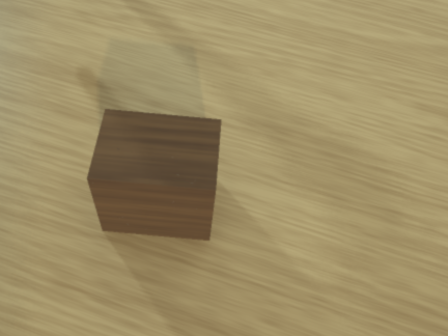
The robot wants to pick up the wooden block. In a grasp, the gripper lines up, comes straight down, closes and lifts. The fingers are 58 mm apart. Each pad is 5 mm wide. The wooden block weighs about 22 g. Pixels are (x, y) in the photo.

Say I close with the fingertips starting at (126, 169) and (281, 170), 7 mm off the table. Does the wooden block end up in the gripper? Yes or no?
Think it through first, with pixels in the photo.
Way in: a finger hits the wooden block at (117, 127).
Answer: No
